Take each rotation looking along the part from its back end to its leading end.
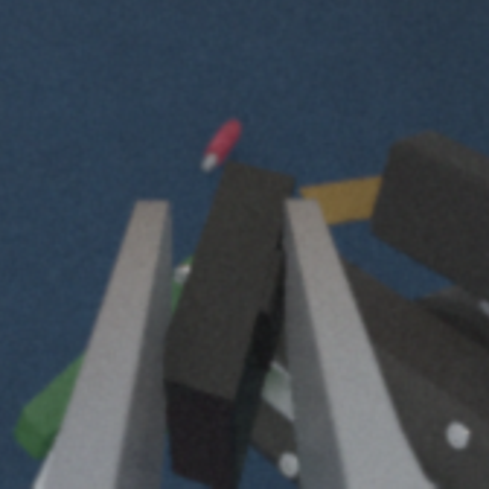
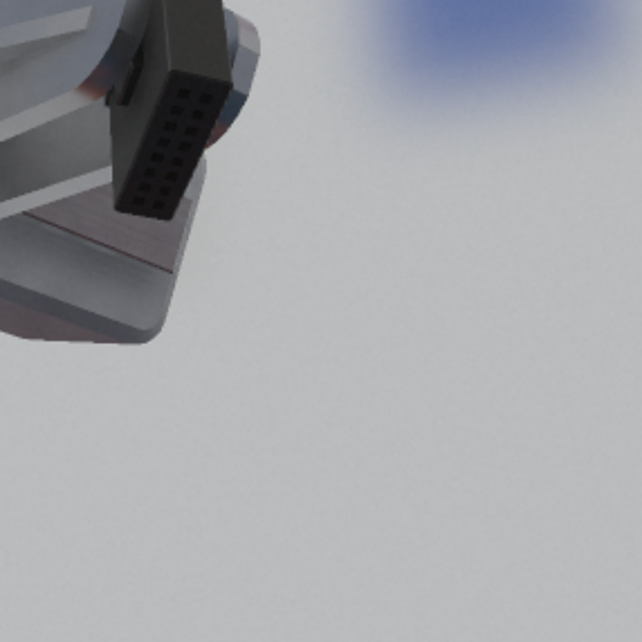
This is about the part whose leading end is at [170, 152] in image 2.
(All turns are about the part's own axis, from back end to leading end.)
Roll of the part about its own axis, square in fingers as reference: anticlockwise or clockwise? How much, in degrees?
18° clockwise

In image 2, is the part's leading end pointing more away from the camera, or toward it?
Toward

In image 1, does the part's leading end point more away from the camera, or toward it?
Away

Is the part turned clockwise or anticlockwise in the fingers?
Clockwise
